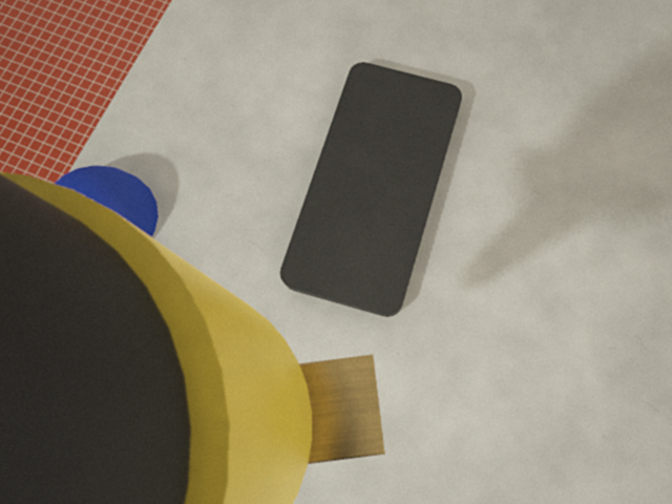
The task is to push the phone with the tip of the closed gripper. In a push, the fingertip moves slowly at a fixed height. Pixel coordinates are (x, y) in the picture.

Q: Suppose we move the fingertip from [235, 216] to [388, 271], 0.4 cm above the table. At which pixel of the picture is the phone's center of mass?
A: [374, 184]

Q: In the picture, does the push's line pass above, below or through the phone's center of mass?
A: Below it

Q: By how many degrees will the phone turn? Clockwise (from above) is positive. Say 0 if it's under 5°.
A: -37
